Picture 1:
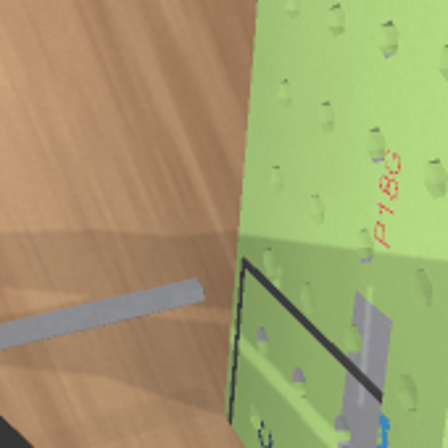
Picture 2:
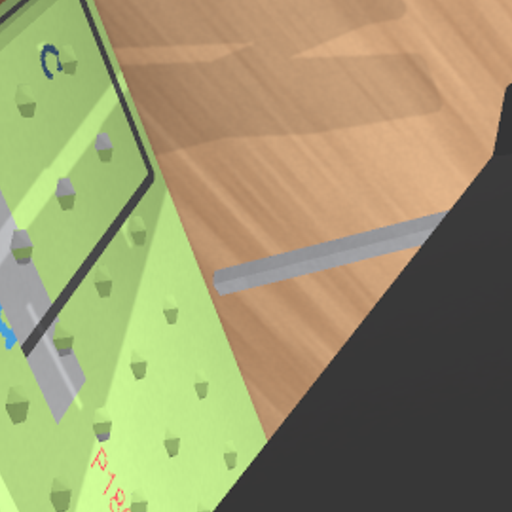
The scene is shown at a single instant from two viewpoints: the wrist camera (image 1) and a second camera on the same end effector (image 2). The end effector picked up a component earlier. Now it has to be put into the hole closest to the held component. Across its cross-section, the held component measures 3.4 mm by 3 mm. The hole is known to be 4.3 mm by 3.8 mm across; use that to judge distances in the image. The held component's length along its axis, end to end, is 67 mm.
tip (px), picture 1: (199, 289)
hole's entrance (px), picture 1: (307, 298)
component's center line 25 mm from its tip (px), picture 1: (9, 334)
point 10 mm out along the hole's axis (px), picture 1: (230, 301)
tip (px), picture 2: (220, 282)
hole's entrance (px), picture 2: (103, 281)
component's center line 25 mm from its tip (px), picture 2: (407, 234)
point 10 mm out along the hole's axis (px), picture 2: (181, 268)
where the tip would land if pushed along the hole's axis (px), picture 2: (107, 299)
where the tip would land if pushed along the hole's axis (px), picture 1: (312, 285)

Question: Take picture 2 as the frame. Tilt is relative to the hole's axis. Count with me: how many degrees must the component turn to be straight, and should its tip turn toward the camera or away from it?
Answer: 10 degrees, toward the camera.

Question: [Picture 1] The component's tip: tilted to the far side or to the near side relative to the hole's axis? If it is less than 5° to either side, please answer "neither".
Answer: neither

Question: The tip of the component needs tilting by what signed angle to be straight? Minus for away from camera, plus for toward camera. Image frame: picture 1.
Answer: +2°

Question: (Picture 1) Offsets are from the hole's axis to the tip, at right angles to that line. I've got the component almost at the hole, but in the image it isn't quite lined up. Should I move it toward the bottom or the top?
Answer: bottom

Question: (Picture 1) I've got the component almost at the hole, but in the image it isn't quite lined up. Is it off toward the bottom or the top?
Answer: top
